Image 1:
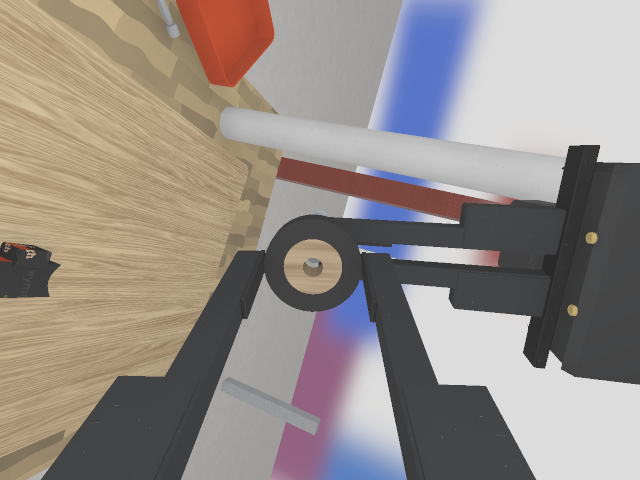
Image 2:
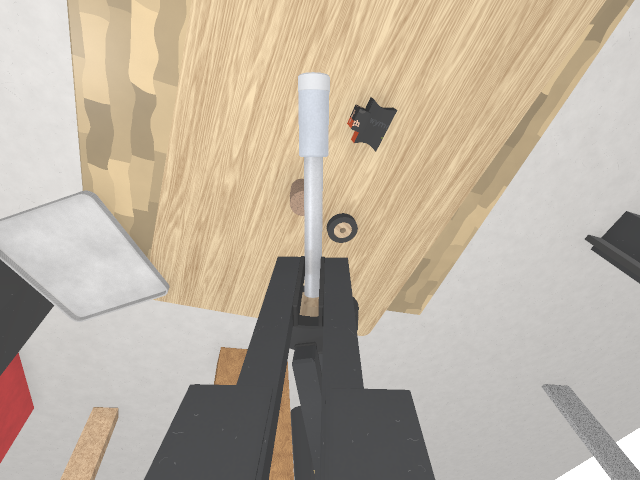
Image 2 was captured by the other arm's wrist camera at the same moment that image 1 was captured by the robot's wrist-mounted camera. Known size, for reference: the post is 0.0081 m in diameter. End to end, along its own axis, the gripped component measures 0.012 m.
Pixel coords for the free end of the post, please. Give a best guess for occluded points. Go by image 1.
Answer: (314, 255)
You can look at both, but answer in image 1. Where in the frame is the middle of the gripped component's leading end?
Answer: (314, 258)
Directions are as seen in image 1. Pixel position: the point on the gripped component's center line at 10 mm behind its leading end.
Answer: (313, 265)
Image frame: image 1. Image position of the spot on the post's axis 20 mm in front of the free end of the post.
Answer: (312, 269)
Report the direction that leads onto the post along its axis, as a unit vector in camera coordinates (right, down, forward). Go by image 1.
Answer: [0.02, -0.27, 0.96]
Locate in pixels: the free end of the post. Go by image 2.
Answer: (313, 294)
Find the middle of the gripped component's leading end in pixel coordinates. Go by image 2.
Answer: (313, 302)
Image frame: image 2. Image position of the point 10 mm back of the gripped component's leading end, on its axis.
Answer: (313, 321)
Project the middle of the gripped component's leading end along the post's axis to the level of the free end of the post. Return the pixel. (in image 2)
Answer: (313, 294)
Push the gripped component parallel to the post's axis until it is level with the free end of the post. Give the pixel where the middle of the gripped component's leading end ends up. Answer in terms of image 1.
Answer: (314, 255)
